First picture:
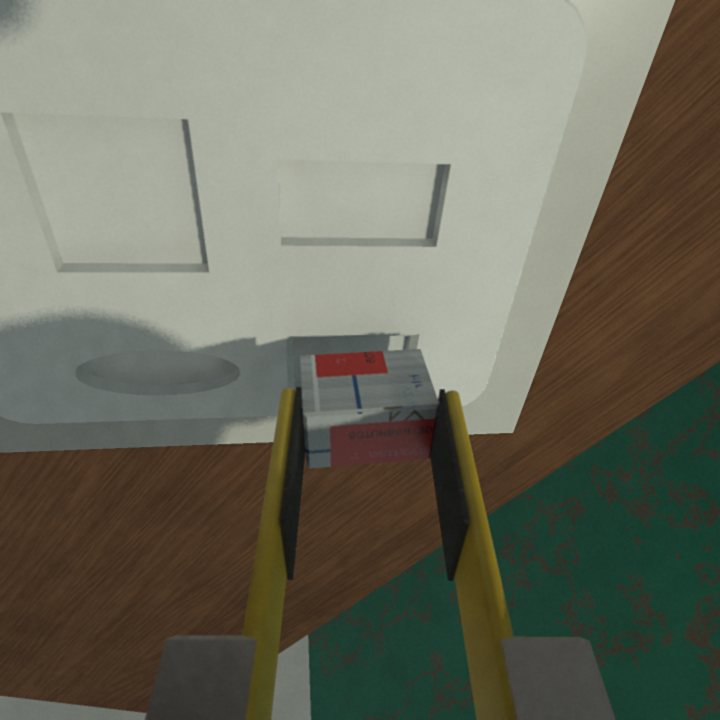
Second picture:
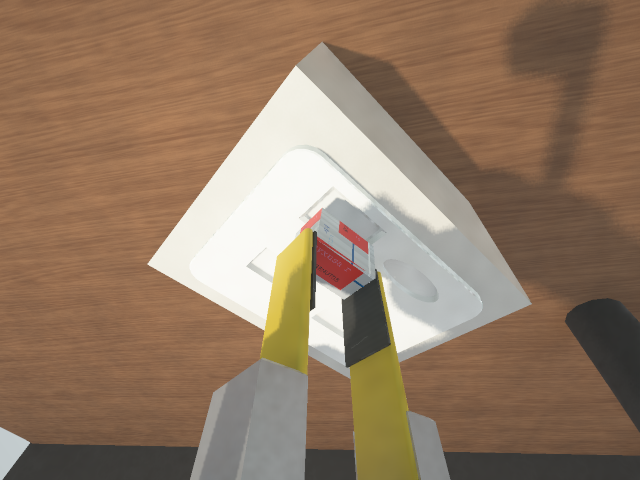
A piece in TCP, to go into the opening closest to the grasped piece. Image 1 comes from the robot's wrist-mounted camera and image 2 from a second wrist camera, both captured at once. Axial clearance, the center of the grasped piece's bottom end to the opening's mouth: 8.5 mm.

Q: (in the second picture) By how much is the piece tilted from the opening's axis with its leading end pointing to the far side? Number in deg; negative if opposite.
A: 0
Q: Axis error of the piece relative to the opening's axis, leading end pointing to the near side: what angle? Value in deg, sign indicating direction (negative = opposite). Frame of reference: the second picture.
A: 0
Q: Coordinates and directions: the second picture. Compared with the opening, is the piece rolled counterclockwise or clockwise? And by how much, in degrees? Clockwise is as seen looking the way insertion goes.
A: 2° counterclockwise
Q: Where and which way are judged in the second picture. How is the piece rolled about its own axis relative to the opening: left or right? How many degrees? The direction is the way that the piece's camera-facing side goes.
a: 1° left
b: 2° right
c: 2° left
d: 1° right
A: c
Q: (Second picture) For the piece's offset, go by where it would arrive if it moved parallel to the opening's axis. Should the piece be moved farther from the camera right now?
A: No
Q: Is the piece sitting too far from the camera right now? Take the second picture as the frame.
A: Yes
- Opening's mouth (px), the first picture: (351, 369)
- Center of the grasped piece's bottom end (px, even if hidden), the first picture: (359, 378)
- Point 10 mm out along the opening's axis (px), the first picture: (354, 392)
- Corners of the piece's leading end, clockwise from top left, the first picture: (303, 355), (416, 349), (411, 398), (306, 405)
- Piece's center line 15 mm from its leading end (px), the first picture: (366, 416)
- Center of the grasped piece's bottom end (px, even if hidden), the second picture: (335, 238)
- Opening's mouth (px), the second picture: (343, 225)
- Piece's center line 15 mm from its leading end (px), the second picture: (332, 259)
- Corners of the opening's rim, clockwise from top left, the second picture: (303, 218), (333, 191), (381, 233), (351, 255)
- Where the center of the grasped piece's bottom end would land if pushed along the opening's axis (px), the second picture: (335, 228)
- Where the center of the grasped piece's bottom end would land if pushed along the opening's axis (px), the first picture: (356, 359)
